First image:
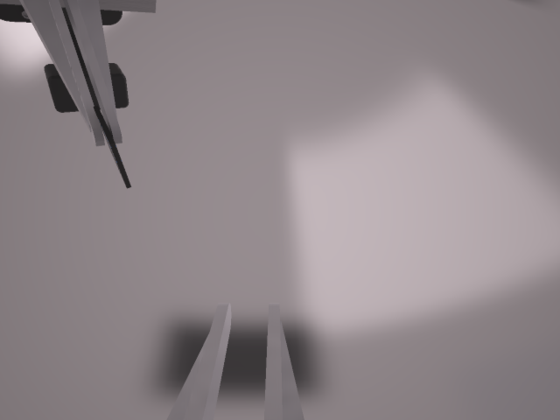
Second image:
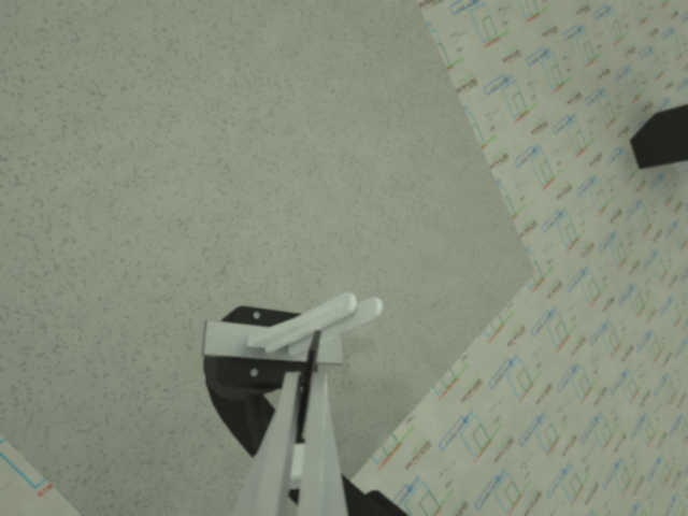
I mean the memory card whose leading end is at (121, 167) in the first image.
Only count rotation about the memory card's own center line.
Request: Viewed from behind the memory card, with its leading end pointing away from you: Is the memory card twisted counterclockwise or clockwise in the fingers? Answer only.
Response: clockwise
